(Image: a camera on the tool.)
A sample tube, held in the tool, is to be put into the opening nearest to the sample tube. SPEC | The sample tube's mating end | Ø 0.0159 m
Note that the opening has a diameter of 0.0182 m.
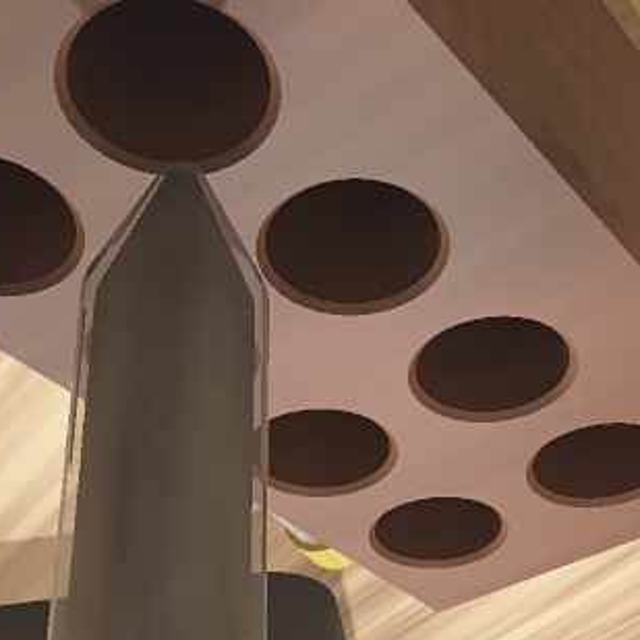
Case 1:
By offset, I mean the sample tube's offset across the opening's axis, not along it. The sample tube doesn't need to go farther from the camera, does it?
No, it doesn't.

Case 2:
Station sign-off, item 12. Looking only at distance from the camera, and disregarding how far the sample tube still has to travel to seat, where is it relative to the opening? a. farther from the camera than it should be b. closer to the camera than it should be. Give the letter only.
a

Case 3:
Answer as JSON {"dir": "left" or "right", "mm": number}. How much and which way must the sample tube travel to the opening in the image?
{"dir": "left", "mm": 1.6}

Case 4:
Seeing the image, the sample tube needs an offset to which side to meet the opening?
The left
